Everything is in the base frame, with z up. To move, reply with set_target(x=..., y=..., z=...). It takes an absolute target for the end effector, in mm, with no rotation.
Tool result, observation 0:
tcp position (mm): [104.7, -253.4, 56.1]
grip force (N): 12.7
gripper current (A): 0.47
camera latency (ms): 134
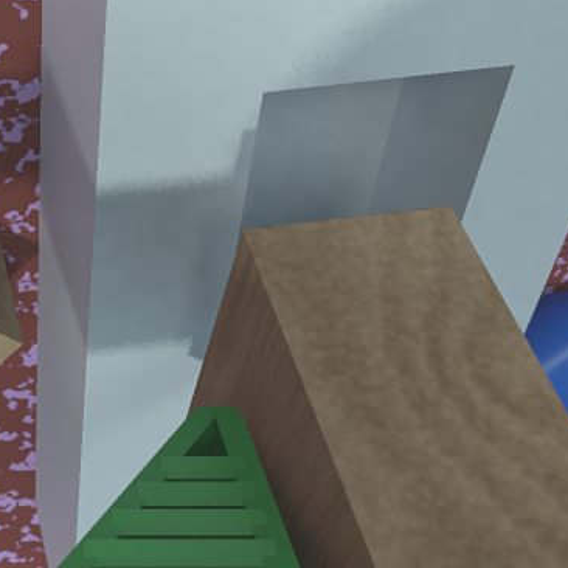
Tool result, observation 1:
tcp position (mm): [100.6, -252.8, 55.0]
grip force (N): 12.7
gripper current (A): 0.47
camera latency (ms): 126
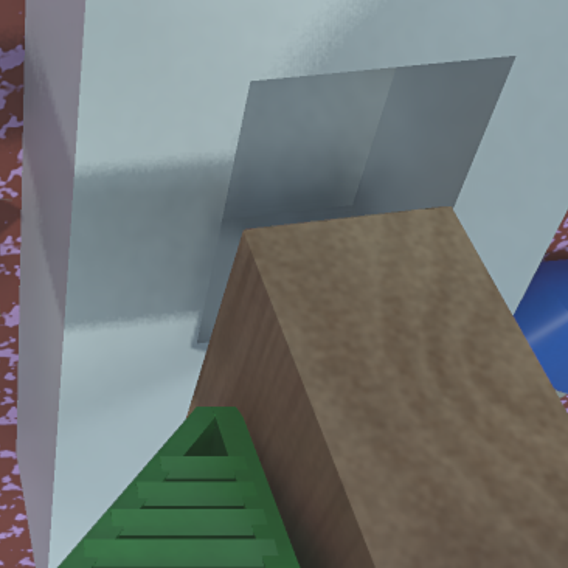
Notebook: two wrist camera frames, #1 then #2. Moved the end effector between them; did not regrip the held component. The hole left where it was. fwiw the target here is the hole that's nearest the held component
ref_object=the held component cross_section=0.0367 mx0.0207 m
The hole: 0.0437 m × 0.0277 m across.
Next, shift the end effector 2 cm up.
set_target(x=100.6, y=-252.8, z=75.0)
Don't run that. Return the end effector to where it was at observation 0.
set_target(x=104.7, y=-253.4, z=56.1)
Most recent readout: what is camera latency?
126 ms
